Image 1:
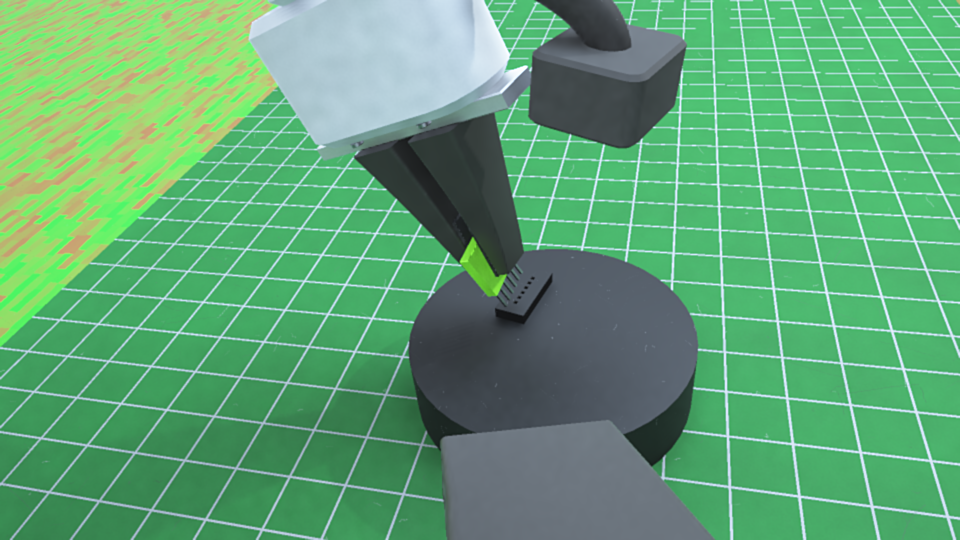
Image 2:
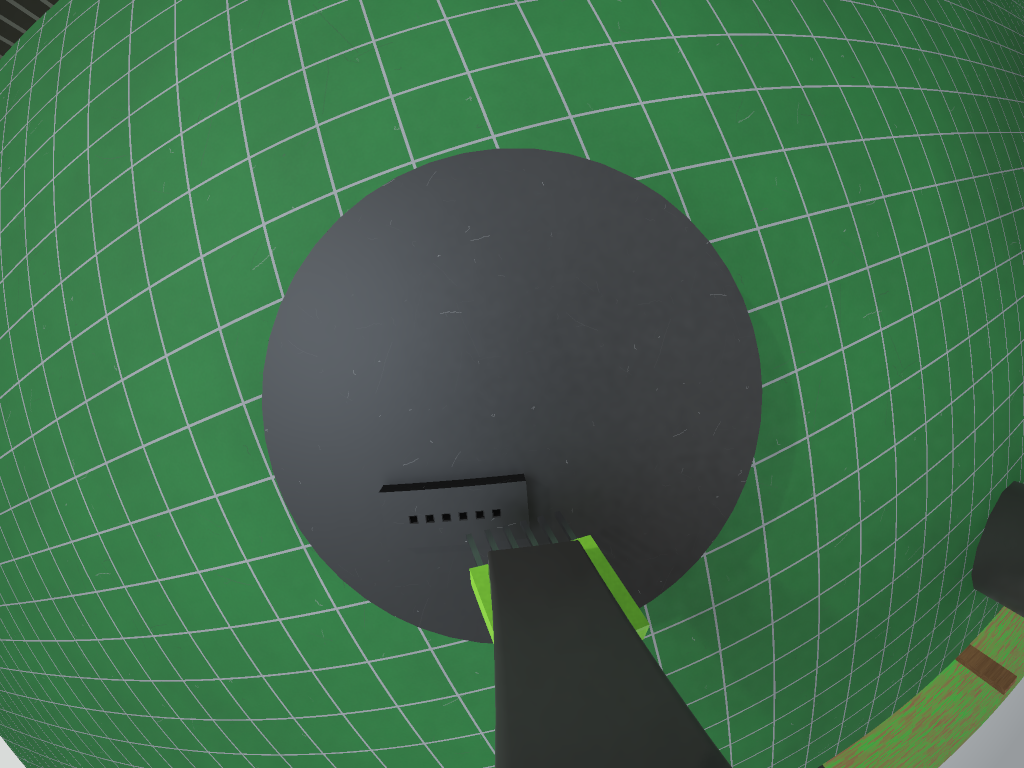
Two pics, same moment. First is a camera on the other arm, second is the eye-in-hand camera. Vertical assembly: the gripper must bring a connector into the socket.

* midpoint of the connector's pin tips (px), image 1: [514, 289]
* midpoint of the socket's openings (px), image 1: [524, 289]
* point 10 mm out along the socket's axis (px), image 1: [523, 271]
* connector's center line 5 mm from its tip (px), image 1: [507, 281]
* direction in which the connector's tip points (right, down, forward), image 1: [0.53, 0.65, 0.55]
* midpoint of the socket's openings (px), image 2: [454, 517]
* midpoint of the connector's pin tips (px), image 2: [514, 524]
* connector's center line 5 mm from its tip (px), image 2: [523, 543]
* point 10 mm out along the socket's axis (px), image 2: [451, 537]
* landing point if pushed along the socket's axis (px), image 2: [510, 506]
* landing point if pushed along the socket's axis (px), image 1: [515, 307]
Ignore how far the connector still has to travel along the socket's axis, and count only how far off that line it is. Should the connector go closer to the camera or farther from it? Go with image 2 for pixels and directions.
Farther
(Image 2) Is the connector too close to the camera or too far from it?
Too close
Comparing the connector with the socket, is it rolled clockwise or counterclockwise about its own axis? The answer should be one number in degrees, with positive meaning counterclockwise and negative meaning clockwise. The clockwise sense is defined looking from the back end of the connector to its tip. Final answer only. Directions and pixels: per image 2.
0.0
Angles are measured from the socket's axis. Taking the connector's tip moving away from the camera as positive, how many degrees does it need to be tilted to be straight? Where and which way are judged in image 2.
22.2°
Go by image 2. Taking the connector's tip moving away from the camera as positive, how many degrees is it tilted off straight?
-22.2°
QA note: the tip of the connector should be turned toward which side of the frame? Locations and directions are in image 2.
Right
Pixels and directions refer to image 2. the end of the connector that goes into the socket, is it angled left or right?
left
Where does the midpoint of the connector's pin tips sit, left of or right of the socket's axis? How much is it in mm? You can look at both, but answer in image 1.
left, 4.2 mm
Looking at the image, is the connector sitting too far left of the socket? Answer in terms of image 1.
Yes
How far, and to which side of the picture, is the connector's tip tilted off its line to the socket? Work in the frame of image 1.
27.2° to the right
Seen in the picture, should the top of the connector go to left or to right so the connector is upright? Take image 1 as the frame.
right
